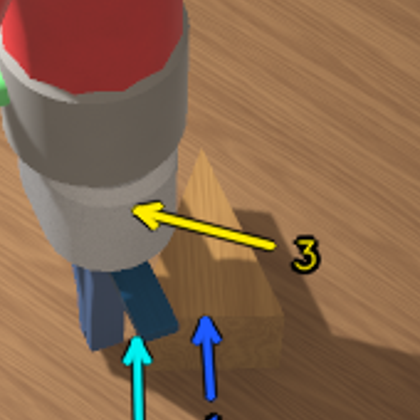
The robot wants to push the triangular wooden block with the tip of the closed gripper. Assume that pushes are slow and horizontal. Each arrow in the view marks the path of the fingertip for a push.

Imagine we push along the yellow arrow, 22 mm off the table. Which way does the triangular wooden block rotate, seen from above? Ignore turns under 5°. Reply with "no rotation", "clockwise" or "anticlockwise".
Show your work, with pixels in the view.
The push goes from (271, 245) to (137, 210).
In the view, it goes mostly left.
The center of mass is at (205, 285).
The push's line passes above the center of mass.
Pushing left, above the center of mass, turns it counterclockwise.
Answer: anticlockwise
